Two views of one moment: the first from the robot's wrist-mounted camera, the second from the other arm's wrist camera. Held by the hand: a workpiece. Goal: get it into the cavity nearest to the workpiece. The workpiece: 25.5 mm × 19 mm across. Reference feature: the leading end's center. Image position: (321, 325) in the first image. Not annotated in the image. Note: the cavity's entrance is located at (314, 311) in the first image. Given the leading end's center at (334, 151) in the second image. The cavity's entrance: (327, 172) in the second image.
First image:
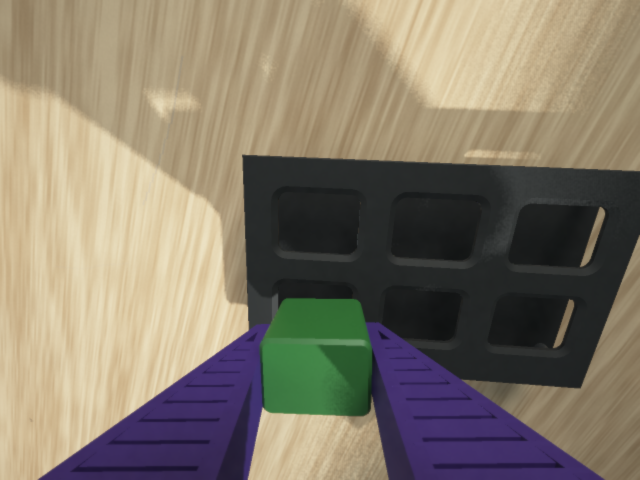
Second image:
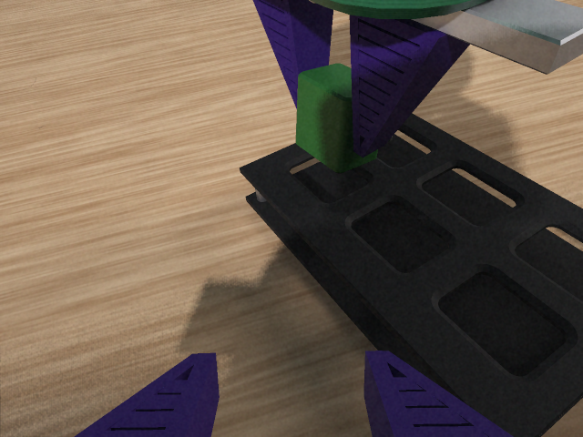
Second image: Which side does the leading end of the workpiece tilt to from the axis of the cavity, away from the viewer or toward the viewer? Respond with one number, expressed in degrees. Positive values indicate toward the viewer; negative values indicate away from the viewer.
5

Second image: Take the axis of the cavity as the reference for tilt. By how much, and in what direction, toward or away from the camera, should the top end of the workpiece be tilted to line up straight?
5° toward the camera

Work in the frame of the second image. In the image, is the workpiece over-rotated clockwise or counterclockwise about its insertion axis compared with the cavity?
counterclockwise

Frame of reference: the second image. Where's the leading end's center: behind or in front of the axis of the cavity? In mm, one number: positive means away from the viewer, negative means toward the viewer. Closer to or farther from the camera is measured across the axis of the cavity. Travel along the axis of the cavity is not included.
-2

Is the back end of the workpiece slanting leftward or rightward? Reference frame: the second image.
It slants rightward.

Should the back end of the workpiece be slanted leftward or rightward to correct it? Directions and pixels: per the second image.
It should be slanted leftward.
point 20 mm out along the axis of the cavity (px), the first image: (309, 347)
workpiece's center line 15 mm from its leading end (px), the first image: (318, 351)
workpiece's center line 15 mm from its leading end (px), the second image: (339, 112)
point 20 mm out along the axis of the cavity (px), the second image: (326, 127)
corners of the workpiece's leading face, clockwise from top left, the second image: (296, 144), (332, 131), (375, 159), (338, 174)
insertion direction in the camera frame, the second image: [0.08, 0.71, 0.70]
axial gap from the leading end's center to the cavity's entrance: 11 mm
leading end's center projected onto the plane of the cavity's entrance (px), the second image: (335, 174)
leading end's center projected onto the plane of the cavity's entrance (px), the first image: (322, 308)

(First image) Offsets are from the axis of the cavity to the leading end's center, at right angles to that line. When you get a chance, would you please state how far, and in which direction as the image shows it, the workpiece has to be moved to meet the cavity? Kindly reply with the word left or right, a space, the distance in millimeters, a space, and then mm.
left 3 mm

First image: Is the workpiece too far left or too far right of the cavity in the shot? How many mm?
Right, 3 mm
